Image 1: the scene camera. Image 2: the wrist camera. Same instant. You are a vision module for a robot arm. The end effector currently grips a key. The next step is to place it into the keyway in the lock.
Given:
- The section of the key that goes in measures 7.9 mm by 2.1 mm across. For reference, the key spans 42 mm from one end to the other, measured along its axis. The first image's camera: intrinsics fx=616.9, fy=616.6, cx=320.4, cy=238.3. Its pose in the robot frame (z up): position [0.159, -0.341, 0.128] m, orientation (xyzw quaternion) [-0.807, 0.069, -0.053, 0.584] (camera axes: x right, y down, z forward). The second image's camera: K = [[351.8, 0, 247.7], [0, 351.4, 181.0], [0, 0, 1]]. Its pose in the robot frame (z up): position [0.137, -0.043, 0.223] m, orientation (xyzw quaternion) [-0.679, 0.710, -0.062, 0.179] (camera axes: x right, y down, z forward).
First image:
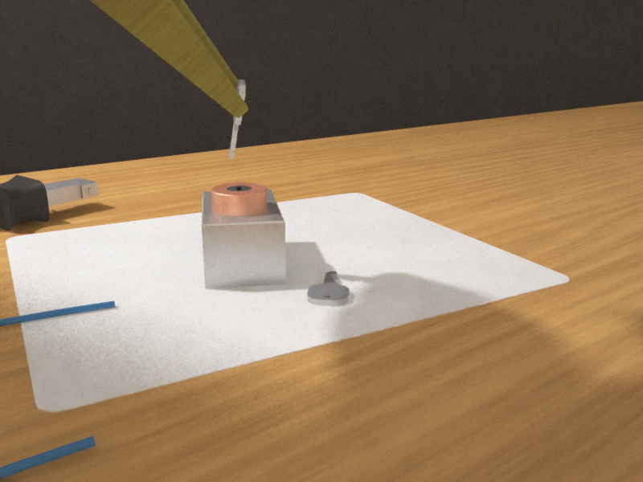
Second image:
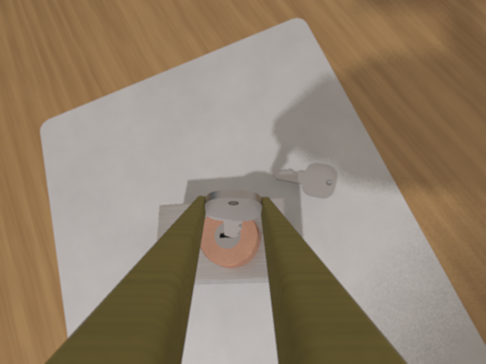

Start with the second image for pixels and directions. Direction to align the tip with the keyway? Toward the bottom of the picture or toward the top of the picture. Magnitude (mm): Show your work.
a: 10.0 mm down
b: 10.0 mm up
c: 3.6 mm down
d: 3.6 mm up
Tip at [233, 234], keyway at [227, 235]
Gap along the axis ≈ 18.7 mm
Pushed straight in, it lands at [240, 241]
Its miss has a component of 7.1 px toward the bottom of the picture
Scale that way ≈ 1.95 px/mm
Offset = 7.1 / 1.95 = 3.6 mm
Final answer: d
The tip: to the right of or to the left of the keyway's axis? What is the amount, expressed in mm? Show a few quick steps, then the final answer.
Tip at [233, 234], keyway at [227, 235]
Gap along the axis ≈ 18.7 mm
Pushed straight in, it lands at [240, 241]
Its miss has a component of 13.5 px right
Scale that way ≈ 1.92 px/mm
Offset = 13.5 / 1.92 = 7.0 mm
Final answer: Right, 7.0 mm
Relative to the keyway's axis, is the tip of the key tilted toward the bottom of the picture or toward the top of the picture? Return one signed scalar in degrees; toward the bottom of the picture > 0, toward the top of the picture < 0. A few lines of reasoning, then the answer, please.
Tip at [233, 234]
30 mm back along its center line: [233, 207]
If it were straight, that would be at [216, 220]
The difference has a component of 12.3 px toward the top of the picture
At about 2.55 px/mm, that's 12.3 / 2.55 = 4.8 mm
Its tail end leans asin(4.8 / 30) = 9° that way, so its tip points toward the bottom of the picture
Final answer: 9
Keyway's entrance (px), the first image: [239, 188]
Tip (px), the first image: [231, 157]
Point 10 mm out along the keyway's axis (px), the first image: [238, 170]
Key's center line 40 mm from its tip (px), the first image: [241, 85]
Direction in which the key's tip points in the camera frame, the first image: [-0.20, 0.86, 0.47]
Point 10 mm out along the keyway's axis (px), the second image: [222, 231]
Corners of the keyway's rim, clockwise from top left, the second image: [219, 233], [235, 232], [235, 237], [219, 238]
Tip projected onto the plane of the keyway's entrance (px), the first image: [232, 191]
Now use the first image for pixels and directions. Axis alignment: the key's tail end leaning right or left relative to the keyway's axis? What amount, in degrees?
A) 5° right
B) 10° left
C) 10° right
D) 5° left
C
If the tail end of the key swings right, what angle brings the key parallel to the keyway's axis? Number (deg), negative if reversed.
-10
